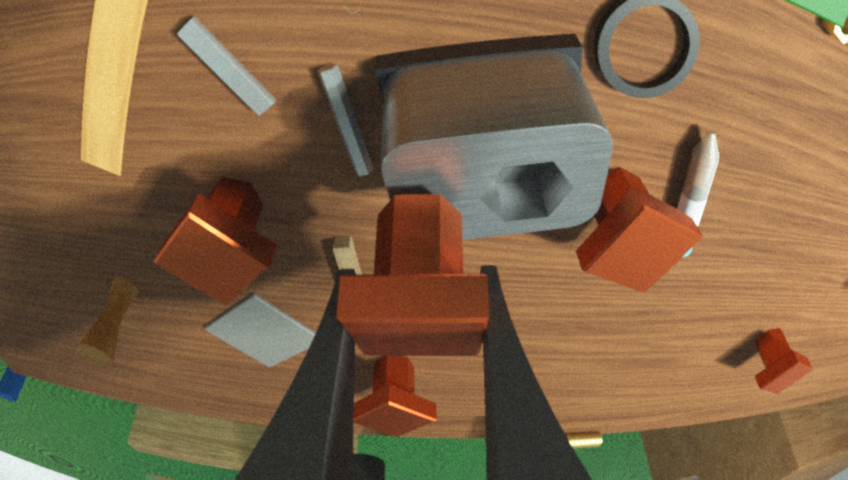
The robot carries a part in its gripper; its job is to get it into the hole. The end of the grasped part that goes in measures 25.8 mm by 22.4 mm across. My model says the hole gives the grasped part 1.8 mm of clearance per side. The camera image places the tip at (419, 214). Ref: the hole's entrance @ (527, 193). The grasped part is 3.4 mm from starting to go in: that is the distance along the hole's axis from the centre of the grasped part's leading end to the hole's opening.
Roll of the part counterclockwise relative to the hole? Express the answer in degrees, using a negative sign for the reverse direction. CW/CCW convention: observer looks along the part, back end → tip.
-5

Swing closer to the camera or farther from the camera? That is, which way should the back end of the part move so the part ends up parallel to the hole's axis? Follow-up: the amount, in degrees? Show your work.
If it were straight, the part would be seen about 51° from end-on
It's seen about 60° from end-on
Its back end leans 60 - 51 = 9° farther from the camera, so its tip points closer to the camera
Answer: Closer, 9°

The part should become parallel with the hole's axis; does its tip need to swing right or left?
Left
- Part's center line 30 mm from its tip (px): (417, 308)
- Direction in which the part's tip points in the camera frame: [0.02, -0.89, 0.46]
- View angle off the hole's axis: 50°
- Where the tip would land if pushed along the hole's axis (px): (419, 205)
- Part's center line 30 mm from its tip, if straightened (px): (423, 301)
